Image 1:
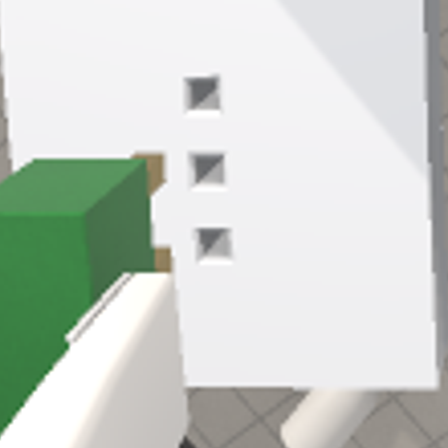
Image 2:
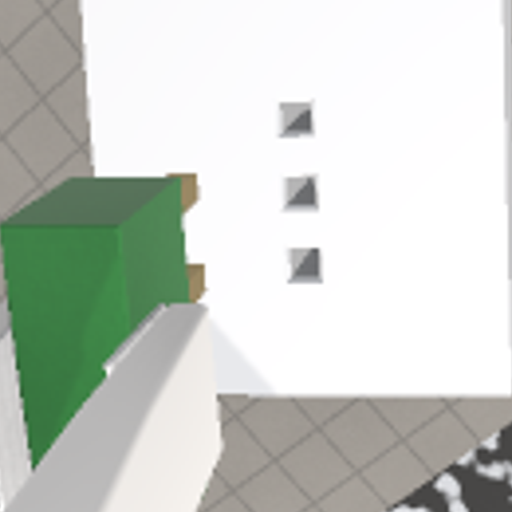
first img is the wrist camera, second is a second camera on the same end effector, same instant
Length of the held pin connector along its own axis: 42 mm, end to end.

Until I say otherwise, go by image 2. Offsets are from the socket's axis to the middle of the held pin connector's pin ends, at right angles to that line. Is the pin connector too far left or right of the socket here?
left
